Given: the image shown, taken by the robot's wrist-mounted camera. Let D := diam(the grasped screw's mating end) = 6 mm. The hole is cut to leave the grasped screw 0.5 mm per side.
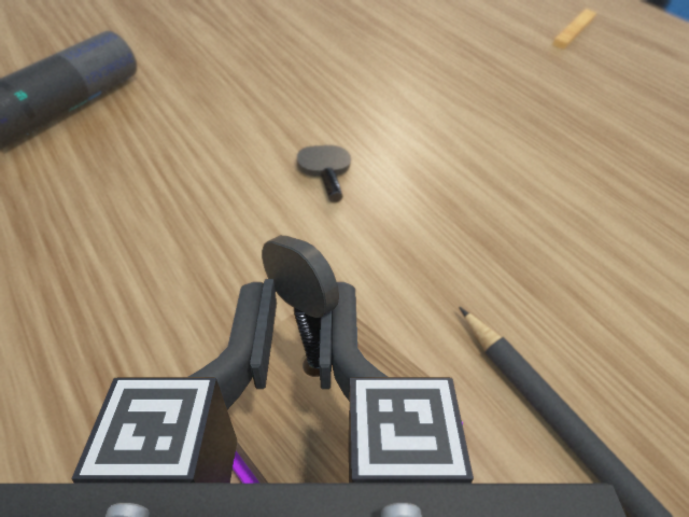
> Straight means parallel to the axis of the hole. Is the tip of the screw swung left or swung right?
It's swung right.
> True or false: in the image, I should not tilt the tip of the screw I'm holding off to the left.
False
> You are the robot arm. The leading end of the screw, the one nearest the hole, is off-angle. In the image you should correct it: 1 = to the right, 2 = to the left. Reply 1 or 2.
2
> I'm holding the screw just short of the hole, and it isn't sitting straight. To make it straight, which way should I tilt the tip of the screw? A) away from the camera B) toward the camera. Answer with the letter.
A
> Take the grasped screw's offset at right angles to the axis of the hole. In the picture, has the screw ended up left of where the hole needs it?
No
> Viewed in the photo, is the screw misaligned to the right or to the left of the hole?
Right
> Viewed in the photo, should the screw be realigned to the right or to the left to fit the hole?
Left
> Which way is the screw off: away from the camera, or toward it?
toward
